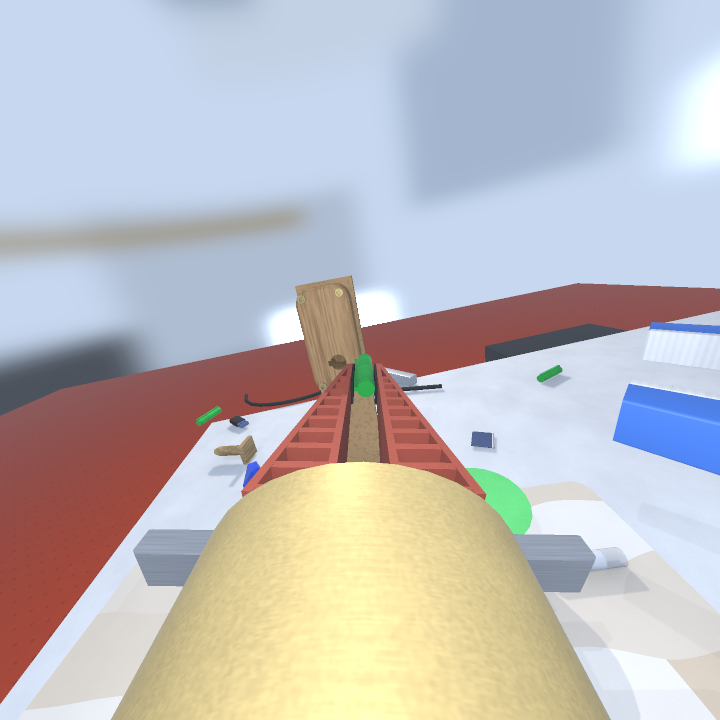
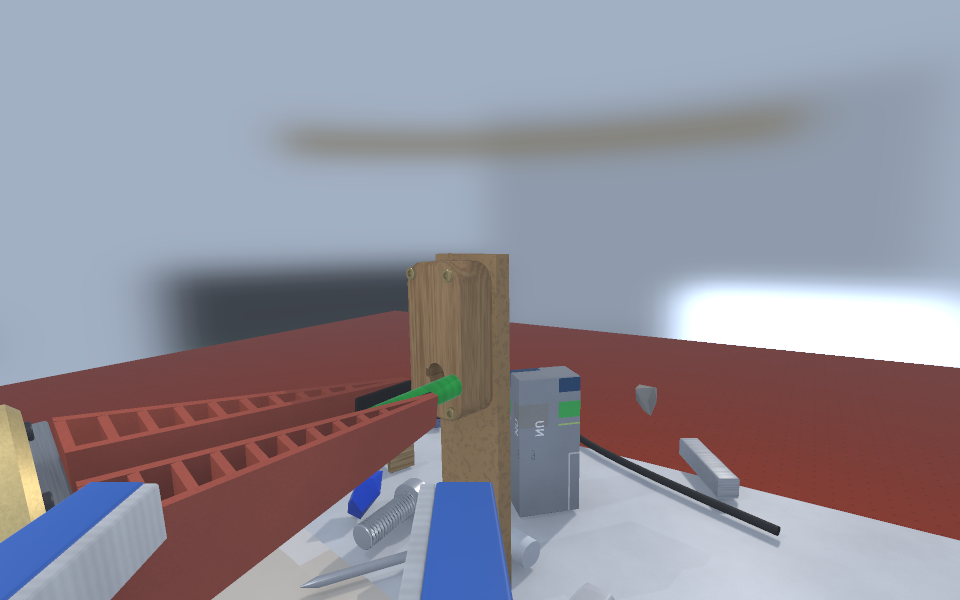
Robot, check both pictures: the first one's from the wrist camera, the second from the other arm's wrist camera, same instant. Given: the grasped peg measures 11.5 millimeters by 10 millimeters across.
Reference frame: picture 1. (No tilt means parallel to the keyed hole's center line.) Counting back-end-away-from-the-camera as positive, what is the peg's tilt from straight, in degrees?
4 degrees
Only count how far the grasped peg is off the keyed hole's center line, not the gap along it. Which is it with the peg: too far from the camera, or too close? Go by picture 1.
Too close to the camera, 6.5 mm.
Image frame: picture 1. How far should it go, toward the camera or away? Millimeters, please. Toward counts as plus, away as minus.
-6.5 mm
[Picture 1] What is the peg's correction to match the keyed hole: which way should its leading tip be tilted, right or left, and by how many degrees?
Right, 2 degrees
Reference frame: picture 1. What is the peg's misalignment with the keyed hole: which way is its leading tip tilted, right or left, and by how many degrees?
Left, 2 degrees
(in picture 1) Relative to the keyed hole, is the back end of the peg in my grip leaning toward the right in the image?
Yes
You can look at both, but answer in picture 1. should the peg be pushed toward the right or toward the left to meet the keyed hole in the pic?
toward the left
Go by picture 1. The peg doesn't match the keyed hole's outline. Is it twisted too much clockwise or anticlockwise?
clockwise
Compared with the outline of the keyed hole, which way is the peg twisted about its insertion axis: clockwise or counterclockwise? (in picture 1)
It's twisted clockwise.
